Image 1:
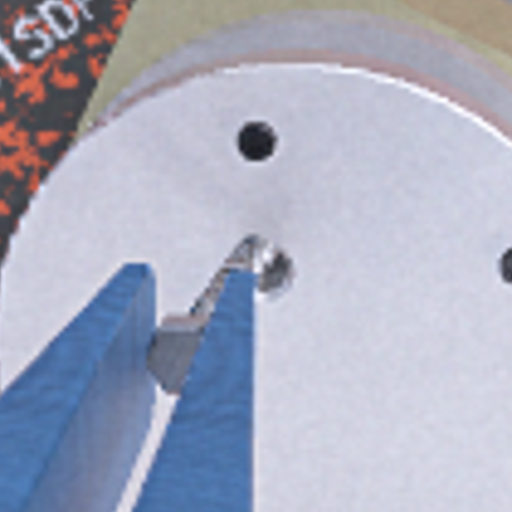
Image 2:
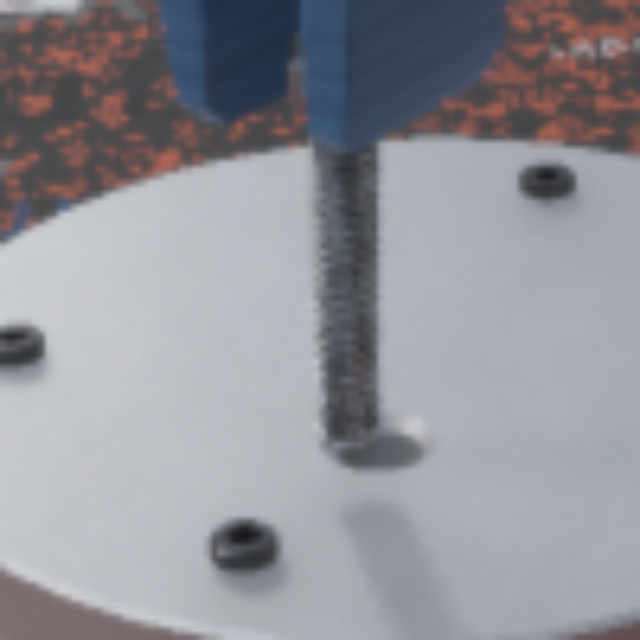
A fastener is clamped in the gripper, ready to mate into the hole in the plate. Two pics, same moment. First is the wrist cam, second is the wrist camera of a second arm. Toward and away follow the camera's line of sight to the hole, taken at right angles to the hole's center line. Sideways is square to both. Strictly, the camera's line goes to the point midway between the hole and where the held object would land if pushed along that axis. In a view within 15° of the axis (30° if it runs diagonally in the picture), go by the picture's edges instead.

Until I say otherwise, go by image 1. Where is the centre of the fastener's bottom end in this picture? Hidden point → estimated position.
x=256, y=251

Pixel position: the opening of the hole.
x=260, y=271

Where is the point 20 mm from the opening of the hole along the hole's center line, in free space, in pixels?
x=221, y=367

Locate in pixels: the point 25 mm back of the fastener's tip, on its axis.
x=183, y=359

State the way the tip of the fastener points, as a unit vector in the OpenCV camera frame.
[0.13, -0.19, 0.97]

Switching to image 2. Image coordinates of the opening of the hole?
x=379, y=441

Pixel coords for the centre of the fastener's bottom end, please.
x=346, y=429

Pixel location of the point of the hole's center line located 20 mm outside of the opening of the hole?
x=368, y=137

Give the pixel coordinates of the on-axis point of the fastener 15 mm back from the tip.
x=344, y=208

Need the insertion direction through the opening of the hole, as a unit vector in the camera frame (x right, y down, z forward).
[0.02, 0.91, 0.41]

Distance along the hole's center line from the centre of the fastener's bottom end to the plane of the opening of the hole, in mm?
2 mm

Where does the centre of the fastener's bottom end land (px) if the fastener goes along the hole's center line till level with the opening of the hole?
x=347, y=466

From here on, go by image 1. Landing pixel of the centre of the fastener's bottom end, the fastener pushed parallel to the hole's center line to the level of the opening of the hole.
x=260, y=241

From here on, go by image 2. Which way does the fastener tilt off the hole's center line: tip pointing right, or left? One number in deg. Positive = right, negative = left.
-2

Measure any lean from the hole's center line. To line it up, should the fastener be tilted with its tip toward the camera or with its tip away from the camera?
Tilt it 5° with its tip toward the camera.

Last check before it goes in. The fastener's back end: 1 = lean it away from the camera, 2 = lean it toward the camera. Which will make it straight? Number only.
1

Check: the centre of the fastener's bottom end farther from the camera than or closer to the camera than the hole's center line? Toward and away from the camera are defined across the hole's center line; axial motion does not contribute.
Closer

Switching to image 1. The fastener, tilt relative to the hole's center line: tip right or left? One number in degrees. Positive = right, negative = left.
5

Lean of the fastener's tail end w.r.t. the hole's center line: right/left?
Left
